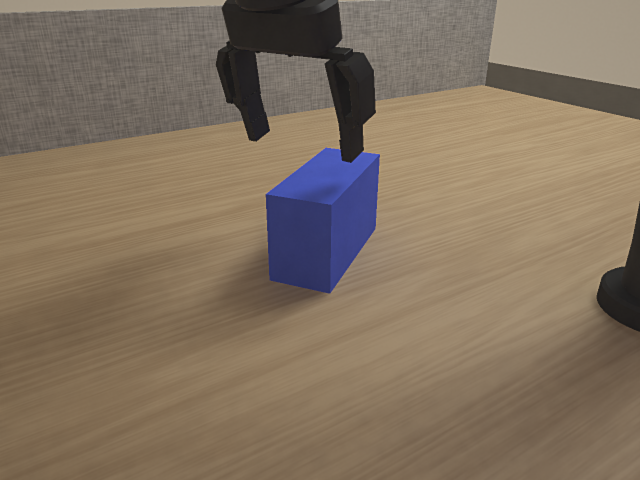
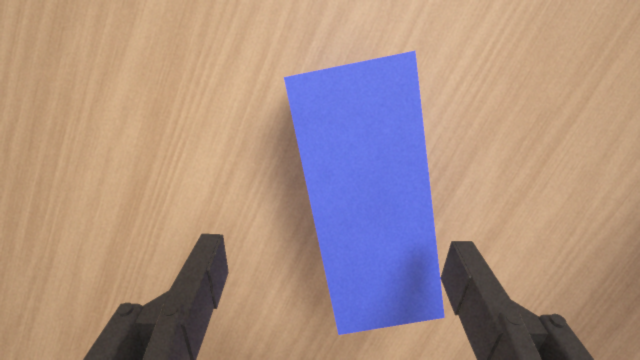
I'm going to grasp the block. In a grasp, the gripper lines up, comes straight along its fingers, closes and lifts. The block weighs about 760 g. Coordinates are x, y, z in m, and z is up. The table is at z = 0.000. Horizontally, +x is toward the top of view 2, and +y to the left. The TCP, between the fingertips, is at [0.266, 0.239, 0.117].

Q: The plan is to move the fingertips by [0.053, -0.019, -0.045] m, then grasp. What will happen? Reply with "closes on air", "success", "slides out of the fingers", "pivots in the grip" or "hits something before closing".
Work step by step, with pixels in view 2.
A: Open fingertips: [276, 126] and [460, 132]
Their height above the table: 0.072 m
Way in: clear.
The fingers overlap it by 0.022 m from their tips.
Width at the pads: 0.068 m
Once gripped, the pads press on it about 10° from head-on.
Weight: about 760 g
Center of mass: [362, 185]
That's more twist than the pads can resist.
Answer: pivots in the grip

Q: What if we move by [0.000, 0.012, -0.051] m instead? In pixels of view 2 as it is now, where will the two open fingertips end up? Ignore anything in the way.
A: [229, 213] and [396, 218]

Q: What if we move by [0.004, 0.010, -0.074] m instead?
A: [240, 194] and [392, 199]

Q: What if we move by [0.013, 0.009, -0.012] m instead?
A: [212, 217] and [421, 223]

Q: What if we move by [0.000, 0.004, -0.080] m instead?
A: [251, 197] and [397, 202]

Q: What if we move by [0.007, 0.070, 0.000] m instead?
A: [70, 239] and [293, 246]

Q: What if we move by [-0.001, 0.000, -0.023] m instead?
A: [237, 235] and [429, 240]
